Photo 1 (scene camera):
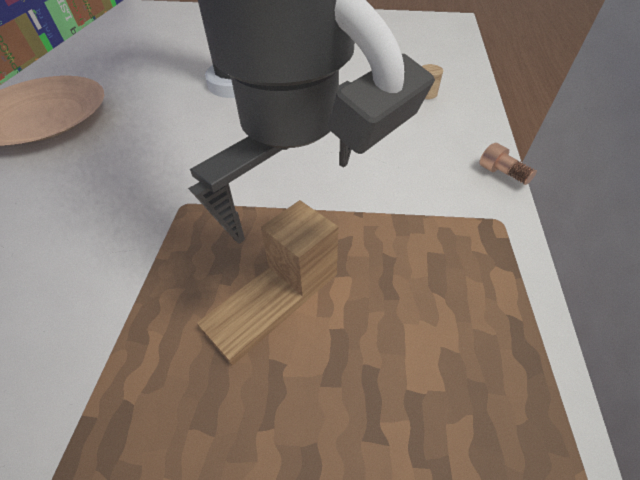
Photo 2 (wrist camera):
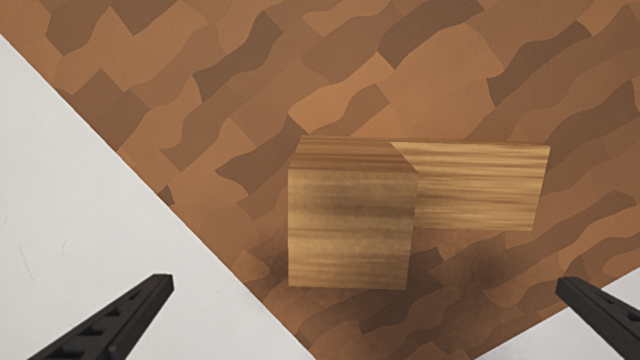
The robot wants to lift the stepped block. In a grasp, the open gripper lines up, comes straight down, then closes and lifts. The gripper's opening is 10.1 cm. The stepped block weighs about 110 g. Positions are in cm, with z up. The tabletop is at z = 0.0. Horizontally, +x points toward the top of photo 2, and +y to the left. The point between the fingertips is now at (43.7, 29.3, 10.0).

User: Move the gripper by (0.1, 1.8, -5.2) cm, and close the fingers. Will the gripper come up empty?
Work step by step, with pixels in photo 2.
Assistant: Open fingertips: (183, 206) and (431, 207)
Their height above the table: 4.8 cm
Way in: clear.
The fingers overlap it by 2.0 cm from their tips.
Width at the pads: 4.3 cm
Once gripped, the pads press on it head-on.
Weight: about 110 g
Center of mass: (375, 195), 1.4 cm horizontally from the middle of where it's gripped
The pads can hold that.
Answer: No

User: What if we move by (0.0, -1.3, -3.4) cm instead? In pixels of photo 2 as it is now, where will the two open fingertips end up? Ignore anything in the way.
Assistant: (248, 227) and (530, 229)

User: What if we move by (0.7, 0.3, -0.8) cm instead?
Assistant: (171, 242) and (530, 244)
